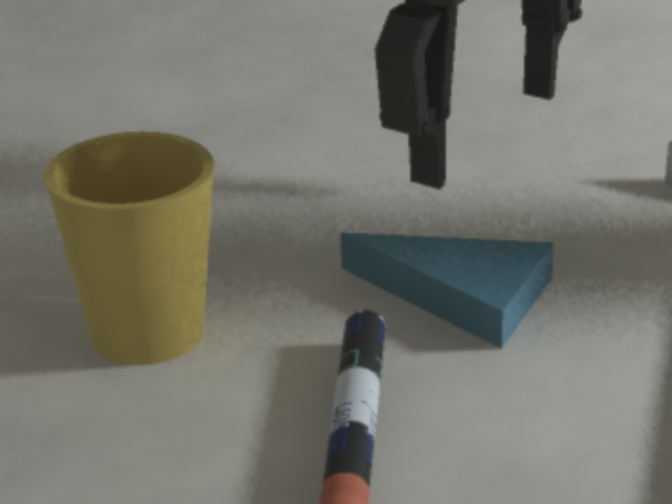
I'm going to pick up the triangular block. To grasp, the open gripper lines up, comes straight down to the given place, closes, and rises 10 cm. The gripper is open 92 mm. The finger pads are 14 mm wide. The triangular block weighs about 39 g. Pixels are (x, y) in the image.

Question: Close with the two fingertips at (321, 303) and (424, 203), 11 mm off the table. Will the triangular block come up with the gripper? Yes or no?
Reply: Yes
